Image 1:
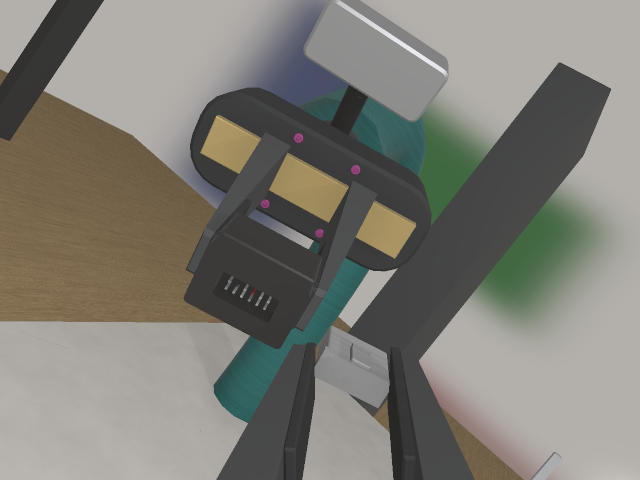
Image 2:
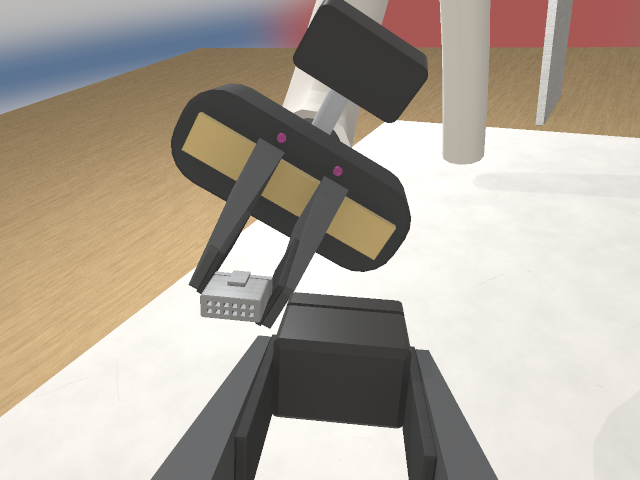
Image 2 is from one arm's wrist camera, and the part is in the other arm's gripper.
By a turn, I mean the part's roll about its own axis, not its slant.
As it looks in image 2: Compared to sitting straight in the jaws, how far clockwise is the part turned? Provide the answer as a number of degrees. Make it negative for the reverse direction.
-26
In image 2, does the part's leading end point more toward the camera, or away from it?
toward
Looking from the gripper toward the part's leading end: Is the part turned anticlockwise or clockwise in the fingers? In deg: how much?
clockwise, 26°
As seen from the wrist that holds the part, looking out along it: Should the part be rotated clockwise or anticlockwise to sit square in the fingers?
anticlockwise
